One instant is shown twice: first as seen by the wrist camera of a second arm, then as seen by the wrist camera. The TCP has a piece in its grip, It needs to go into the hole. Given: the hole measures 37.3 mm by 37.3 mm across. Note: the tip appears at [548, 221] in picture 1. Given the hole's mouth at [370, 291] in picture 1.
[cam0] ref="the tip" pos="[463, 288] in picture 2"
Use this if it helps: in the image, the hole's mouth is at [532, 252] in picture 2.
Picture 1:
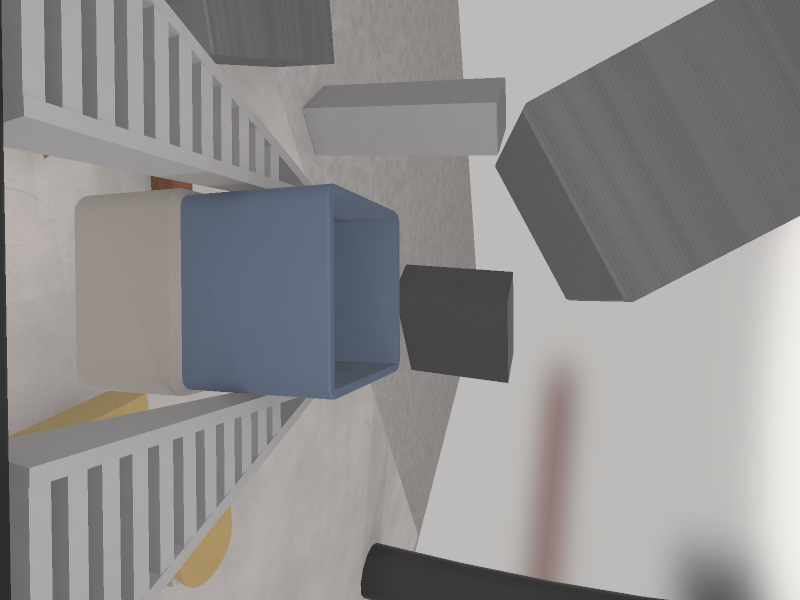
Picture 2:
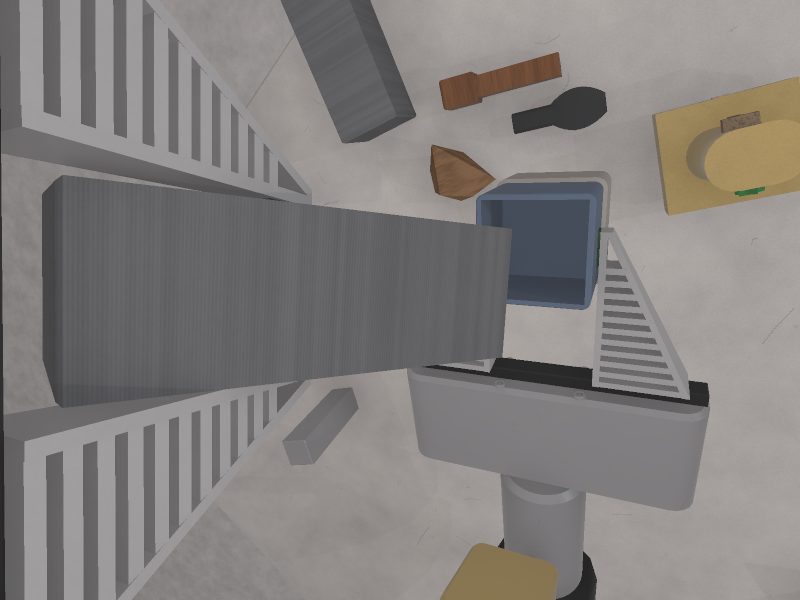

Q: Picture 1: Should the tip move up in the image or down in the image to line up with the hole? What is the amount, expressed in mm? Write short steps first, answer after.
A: Tip at [548, 221], hole at [370, 291]
Gap along the axis ≈ 38.3 mm
Pushed straight in, it lands at [365, 229]
Its miss has a component of 62.2 px up in the image
Scale that way ≈ 4.53 px/mm
Offset = 62.2 / 4.53 = 13.7 mm
Answer: 13.7 mm down

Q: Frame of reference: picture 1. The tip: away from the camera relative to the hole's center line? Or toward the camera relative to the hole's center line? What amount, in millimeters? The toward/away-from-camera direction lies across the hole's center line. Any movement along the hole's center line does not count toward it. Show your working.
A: Picture 1: tip at [548, 221], hole at [370, 291]
Picture 2: tip at [463, 288], hole at [532, 252]
Let g be the gap along the axis, d the offset away from picture 1's camera, and s the offset downward in picture 1
s ≈ -13.7 mm
In picture 1 it looks 34.5 mm out along the axis: 0.93 g + 0.37 d + 0.02 s = 34.5
In picture 2 it looks 21.1 mm out along the axis: 0.29 g - 0.73 d - 0.62 s = 21.1
Solving: g = 38.2 mm, d = -2.1 mm
Answer: 2.1 mm toward

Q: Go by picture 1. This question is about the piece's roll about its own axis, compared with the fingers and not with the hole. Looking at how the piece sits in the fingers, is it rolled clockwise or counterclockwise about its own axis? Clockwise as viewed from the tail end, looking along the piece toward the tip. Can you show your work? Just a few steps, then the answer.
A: Across its tip, its midline runs from [506, 144] to [590, 299]
Square in the fingers, that would run from [507, 142] to [587, 299]
So it's rolled about 5° clockwise
Answer: Clockwise

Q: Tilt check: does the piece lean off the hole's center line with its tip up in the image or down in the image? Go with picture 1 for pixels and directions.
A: Down

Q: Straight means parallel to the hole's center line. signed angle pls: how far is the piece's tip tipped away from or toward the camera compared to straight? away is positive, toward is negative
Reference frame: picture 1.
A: -17°

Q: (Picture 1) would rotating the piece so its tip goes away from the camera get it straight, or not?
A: yes

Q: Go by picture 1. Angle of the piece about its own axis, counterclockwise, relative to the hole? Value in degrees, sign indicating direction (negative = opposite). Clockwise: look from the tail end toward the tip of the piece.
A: 3
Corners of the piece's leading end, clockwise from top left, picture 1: [522, 112], [623, 299], [566, 299], [495, 166]
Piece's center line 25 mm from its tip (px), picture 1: [664, 159]
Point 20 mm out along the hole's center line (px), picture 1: [458, 291]
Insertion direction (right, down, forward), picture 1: [-0.95, 0.00, 0.32]
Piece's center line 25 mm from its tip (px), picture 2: [399, 287]
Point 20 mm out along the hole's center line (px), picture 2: [520, 266]
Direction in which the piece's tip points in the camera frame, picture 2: [0.79, -0.01, 0.61]
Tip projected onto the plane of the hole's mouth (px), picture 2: [494, 257]
